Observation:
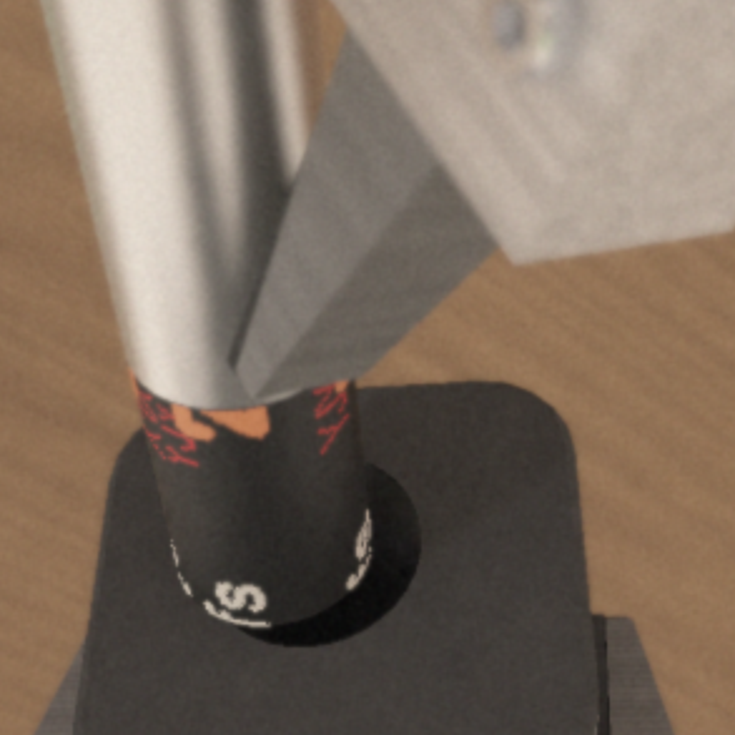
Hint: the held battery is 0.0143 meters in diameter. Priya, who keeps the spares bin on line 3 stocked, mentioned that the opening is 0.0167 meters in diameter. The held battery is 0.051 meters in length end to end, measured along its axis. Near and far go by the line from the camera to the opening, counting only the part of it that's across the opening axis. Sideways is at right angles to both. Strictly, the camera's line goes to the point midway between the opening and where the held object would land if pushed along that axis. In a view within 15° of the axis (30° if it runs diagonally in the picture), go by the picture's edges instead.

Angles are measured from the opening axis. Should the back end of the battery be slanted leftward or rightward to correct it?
It should be slanted leftward.
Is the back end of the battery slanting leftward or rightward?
It slants rightward.
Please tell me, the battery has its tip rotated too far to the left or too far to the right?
Too far to the left.
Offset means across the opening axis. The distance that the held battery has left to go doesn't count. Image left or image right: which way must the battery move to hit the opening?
Image right
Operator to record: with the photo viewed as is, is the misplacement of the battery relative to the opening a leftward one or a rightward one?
Leftward
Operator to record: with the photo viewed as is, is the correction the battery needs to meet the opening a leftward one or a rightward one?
Rightward
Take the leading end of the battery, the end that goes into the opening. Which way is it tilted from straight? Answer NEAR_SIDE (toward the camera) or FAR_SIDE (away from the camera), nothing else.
NEAR_SIDE
